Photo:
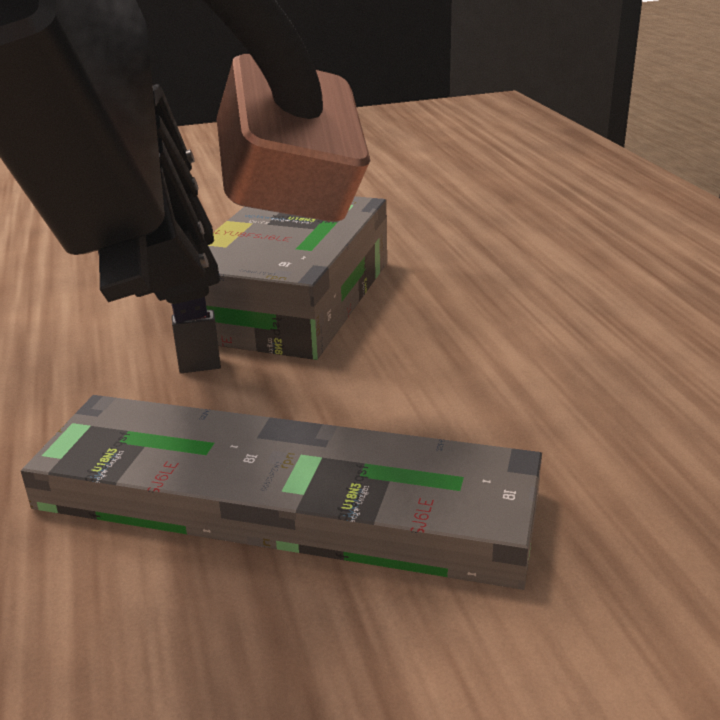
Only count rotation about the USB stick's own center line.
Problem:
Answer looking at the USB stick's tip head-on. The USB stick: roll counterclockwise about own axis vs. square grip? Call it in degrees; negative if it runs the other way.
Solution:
-8
